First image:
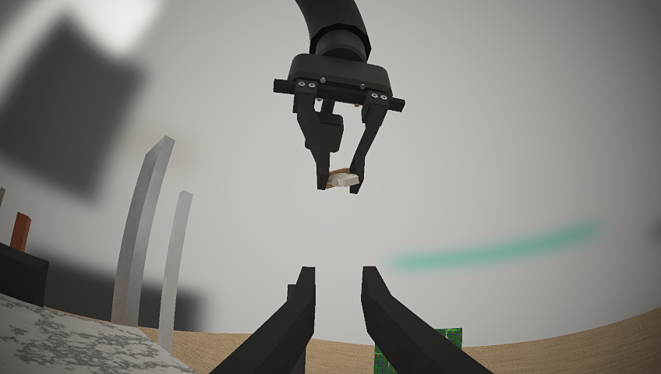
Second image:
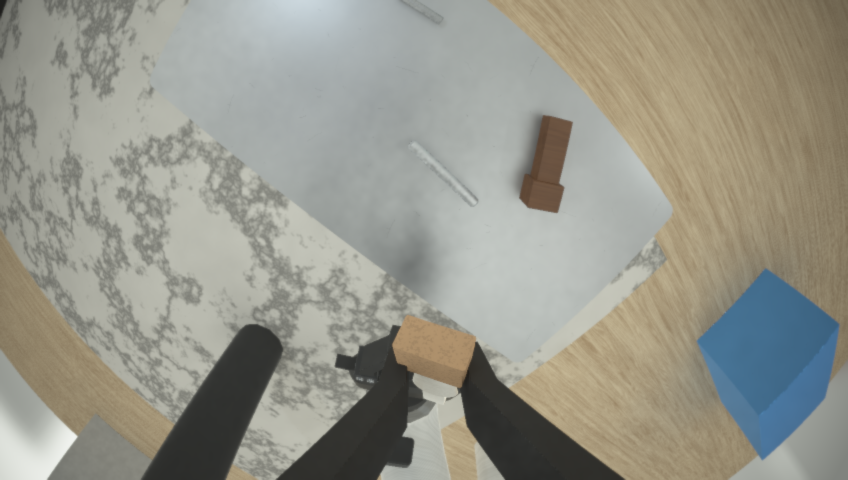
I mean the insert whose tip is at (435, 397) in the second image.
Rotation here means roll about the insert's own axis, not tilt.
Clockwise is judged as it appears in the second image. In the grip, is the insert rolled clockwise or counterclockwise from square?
Clockwise
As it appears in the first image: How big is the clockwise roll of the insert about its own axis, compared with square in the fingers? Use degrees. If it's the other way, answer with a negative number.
-22
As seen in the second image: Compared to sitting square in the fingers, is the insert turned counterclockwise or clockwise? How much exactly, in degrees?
Clockwise, 22°
